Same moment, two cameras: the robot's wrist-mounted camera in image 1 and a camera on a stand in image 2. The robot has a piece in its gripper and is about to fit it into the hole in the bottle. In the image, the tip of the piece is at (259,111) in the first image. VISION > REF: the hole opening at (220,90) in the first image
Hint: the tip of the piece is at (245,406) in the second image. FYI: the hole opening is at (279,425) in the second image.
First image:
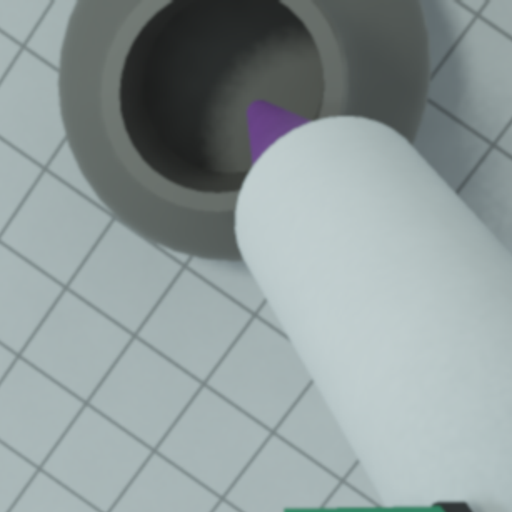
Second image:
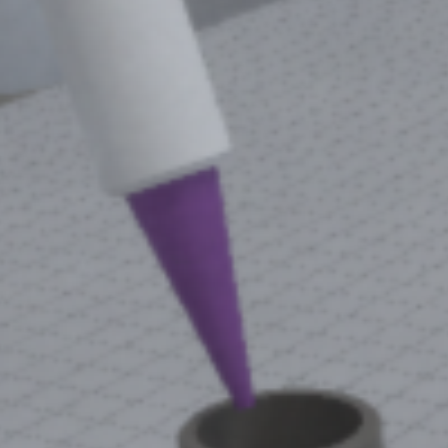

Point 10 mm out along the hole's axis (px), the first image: (214,94)
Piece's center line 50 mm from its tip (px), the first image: (422,335)
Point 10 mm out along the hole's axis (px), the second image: (270,335)
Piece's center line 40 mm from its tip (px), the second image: (125,45)
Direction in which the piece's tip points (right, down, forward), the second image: [0.32, 0.95, 0.01]
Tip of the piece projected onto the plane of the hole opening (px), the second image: (247,420)
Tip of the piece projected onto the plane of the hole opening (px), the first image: (259,111)
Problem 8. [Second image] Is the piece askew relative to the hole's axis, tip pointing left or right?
Right
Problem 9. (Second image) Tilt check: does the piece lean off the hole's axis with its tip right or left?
Right
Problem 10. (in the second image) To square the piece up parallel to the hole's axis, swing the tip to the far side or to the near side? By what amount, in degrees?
Far side, 15°
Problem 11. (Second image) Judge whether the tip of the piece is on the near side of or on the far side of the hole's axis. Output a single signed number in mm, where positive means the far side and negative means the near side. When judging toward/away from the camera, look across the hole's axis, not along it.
+2.0
